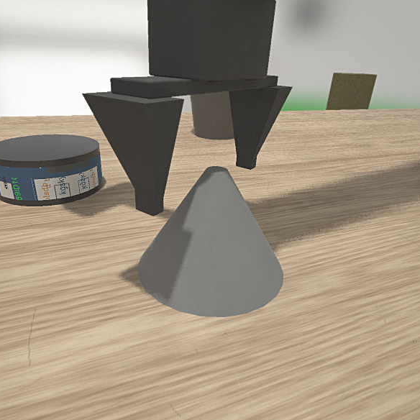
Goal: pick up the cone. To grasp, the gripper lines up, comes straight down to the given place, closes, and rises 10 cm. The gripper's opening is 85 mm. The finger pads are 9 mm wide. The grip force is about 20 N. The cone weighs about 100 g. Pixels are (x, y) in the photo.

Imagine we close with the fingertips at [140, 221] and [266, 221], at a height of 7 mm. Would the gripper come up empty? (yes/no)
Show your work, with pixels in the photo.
Way in: clear.
The fingers overlap it by 2 mm from their tips.
They only catch its edge, so the first finger pushes it aside.
Answer: yes
